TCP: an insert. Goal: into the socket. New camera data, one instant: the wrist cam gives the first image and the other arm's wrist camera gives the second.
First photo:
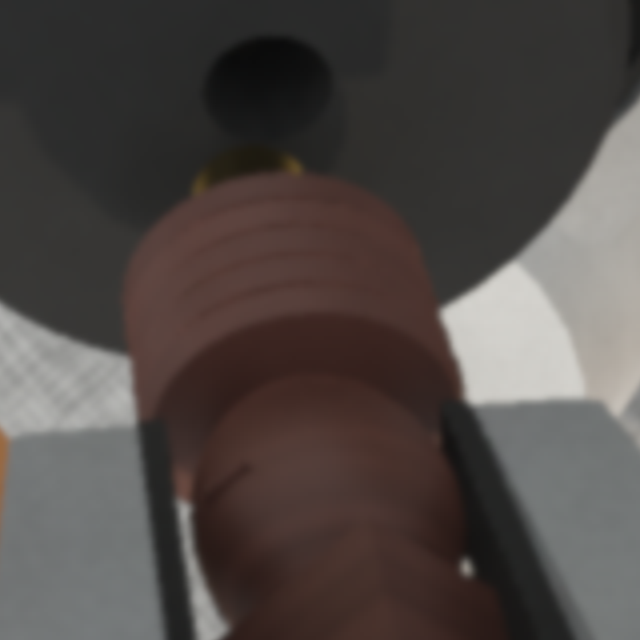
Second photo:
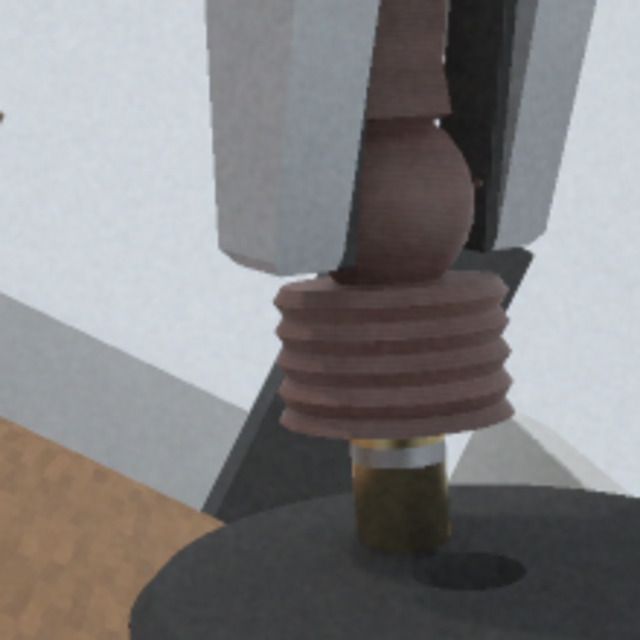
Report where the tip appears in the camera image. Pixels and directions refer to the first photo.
[249, 187]
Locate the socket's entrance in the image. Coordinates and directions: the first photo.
[267, 89]
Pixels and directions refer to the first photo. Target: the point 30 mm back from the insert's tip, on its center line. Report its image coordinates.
[346, 616]
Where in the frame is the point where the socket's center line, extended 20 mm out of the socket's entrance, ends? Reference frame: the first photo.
[331, 329]
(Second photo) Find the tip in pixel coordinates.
[403, 538]
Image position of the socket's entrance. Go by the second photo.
[466, 570]
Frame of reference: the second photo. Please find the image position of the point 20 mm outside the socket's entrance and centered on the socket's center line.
[450, 280]
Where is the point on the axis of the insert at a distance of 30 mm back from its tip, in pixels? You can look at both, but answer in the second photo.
[379, 132]
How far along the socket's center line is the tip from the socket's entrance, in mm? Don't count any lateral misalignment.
1 mm
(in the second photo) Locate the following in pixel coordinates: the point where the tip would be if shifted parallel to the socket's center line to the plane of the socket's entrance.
[404, 547]
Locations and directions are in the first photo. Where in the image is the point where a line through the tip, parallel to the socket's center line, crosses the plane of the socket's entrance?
[247, 180]
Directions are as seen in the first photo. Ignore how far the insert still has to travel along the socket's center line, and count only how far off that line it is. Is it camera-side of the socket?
No.
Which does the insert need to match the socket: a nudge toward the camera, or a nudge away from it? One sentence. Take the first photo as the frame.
It needs a nudge toward the camera.
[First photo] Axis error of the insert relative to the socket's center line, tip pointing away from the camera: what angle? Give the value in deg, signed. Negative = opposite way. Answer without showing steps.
0
